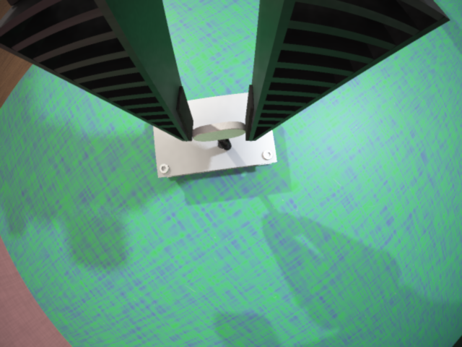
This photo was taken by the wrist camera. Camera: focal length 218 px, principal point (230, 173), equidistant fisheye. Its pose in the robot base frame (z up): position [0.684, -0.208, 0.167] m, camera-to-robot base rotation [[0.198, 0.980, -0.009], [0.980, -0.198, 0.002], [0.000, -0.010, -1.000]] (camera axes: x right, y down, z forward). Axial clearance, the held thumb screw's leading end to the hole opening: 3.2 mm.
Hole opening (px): (222, 143)
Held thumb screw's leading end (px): (227, 146)
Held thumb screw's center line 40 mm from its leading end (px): (218, 130)
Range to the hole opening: 14.5 cm
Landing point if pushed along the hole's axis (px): (227, 146)
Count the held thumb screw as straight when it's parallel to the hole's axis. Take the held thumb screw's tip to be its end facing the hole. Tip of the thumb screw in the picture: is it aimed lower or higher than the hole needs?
lower
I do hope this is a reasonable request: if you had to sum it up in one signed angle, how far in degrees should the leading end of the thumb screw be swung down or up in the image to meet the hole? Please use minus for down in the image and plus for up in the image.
+2.7°
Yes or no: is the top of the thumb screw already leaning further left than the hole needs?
yes
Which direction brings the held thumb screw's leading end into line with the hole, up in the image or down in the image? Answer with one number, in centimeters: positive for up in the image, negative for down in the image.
0.20
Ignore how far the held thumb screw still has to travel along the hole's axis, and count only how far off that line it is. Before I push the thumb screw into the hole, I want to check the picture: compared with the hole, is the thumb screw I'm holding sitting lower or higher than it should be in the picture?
lower
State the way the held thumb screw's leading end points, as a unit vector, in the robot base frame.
[0.06, 0.08, -0.99]
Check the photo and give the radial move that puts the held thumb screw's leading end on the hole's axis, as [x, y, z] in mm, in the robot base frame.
[-2.6, -2.8, 0.0]
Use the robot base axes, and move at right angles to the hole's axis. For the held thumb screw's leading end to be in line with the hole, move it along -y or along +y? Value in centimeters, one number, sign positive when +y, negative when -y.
-0.28
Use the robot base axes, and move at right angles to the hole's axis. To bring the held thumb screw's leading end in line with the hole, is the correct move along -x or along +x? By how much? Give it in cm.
-x, 0.26 cm
